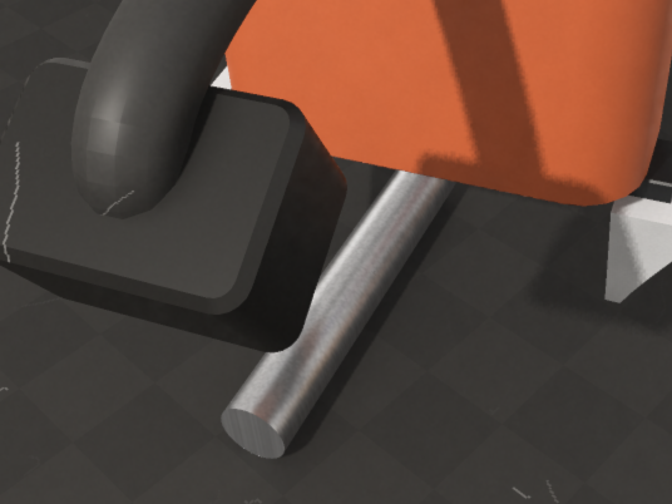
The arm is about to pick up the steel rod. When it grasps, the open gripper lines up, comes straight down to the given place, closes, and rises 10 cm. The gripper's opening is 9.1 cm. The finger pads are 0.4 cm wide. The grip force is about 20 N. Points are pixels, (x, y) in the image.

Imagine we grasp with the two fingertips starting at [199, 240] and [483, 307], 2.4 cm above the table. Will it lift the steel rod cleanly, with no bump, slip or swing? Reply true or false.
false
